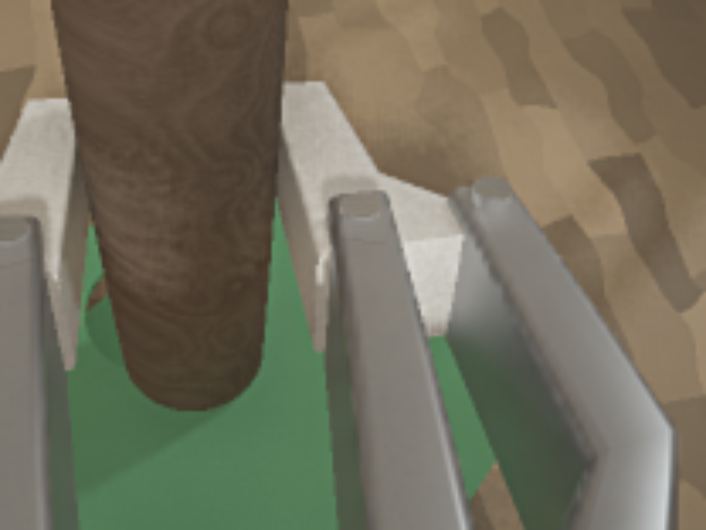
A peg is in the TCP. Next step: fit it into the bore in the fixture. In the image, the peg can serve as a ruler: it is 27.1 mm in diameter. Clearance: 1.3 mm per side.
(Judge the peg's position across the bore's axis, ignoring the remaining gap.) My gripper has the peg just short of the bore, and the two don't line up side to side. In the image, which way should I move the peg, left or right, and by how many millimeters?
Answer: Left, 6.3 mm
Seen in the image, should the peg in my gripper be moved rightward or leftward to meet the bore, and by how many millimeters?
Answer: Leftward, 6.3 mm
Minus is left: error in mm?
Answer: 6.3 mm
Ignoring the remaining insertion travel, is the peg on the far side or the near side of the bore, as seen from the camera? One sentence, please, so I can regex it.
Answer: It is on the near side.
